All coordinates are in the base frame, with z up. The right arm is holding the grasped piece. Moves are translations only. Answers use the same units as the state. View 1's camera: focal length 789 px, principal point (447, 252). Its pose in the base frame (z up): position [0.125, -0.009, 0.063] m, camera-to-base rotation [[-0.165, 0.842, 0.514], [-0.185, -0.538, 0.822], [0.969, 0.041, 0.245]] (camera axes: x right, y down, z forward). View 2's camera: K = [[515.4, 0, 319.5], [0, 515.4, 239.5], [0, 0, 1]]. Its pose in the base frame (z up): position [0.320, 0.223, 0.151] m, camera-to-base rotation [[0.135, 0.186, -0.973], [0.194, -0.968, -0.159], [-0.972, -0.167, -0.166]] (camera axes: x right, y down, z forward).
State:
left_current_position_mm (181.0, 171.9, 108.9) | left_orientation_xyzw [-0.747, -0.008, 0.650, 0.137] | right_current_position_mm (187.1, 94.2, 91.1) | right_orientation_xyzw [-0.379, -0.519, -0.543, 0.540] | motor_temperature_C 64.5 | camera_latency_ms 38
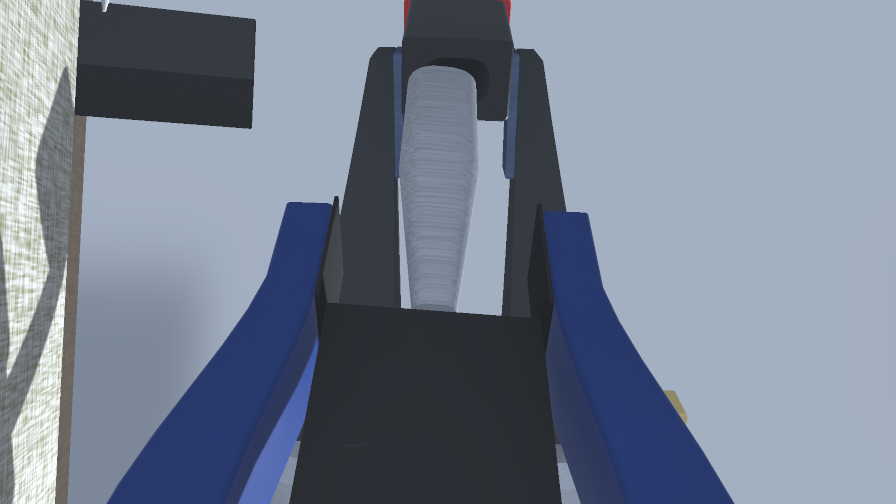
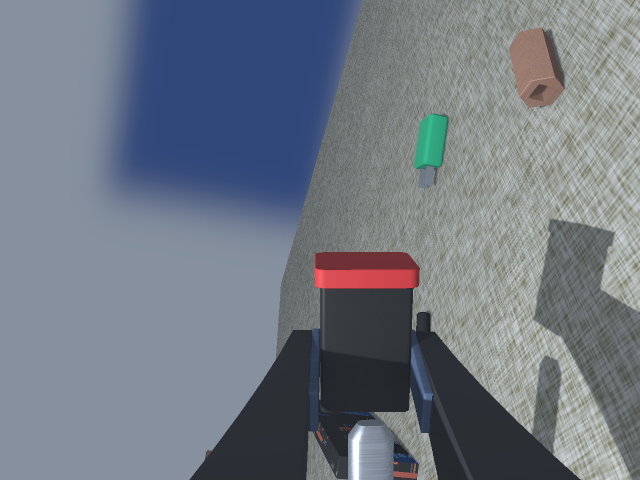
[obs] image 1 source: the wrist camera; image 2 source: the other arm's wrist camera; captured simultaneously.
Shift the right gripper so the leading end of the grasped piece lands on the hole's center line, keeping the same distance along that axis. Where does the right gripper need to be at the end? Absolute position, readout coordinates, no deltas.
(191.1, 93.5, 94.7)
